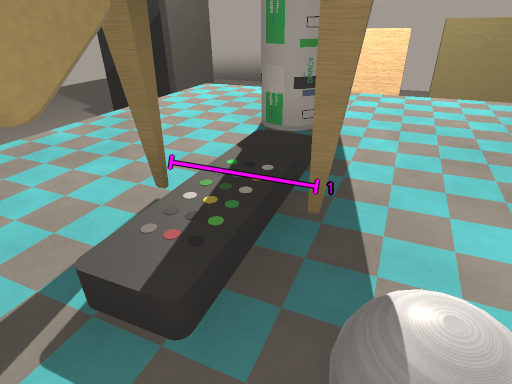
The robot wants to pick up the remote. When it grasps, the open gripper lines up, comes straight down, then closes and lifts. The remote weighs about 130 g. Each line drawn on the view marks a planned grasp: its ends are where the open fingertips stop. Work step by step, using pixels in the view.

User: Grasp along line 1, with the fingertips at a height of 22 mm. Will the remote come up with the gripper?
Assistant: Open fingertips: (171, 162) and (316, 186)
Way in: clear.
Between the pads: nothing. They close 3 mm short of it.
Answer: No
